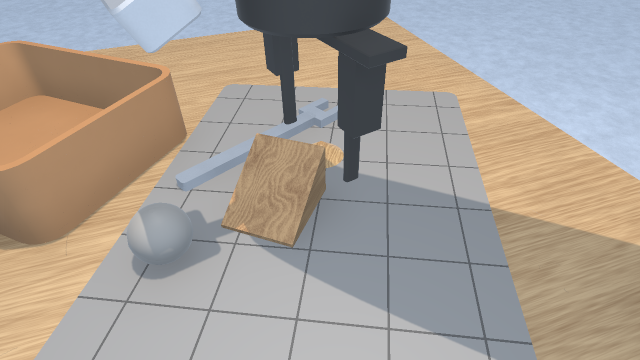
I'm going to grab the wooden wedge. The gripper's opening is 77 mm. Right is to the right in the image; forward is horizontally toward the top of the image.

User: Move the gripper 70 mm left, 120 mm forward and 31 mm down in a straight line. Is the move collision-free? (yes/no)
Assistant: no
